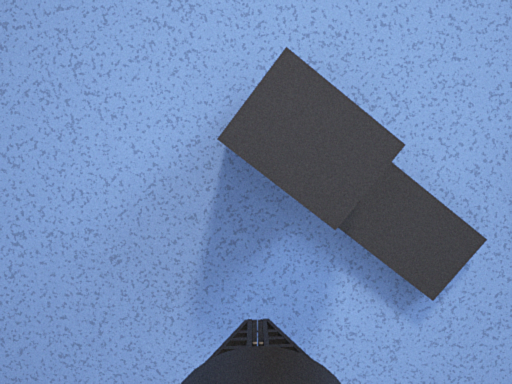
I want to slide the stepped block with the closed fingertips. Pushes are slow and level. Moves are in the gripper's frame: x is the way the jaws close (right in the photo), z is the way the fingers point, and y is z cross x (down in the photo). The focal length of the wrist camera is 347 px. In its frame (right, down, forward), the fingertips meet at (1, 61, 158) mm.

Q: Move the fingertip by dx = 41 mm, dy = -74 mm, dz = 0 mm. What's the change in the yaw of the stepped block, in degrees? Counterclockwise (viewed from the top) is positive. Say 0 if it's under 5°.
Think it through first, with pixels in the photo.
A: The push goes from (257, 325) to (347, 159).
In the photo, it goes mostly up.
The center of mass is at (324, 160). Projected to the push's height, it's at (332, 162).
The push's line passes right of the center of mass.
Pushing up, right of the center of mass, turns it counterclockwise.
Answer: 29
